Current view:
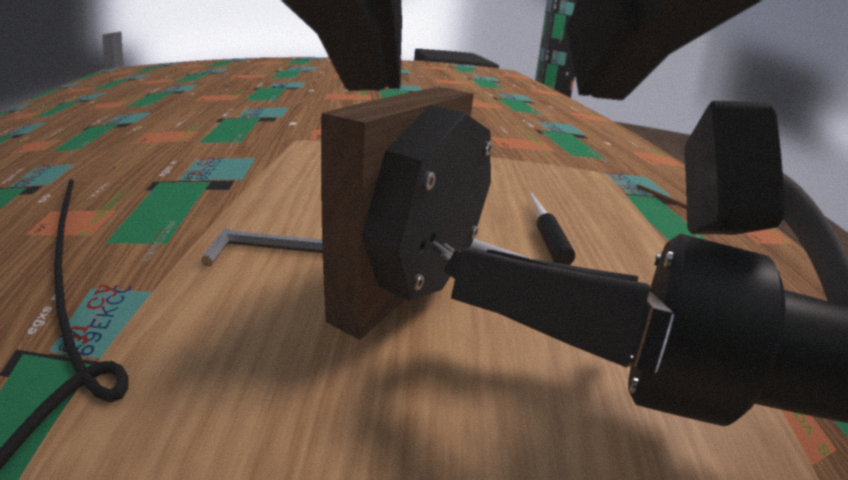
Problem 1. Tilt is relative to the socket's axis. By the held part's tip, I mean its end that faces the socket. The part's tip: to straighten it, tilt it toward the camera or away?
Toward, by 7°.

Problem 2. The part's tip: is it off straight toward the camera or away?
Away, by 7°.

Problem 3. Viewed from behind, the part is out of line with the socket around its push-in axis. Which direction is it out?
Clockwise

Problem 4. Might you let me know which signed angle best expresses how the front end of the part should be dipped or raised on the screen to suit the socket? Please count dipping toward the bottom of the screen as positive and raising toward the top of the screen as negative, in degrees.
+13°

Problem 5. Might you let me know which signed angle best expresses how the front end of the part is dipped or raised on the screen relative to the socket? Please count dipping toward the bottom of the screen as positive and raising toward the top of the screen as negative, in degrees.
-13°

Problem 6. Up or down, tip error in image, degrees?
Up 13°
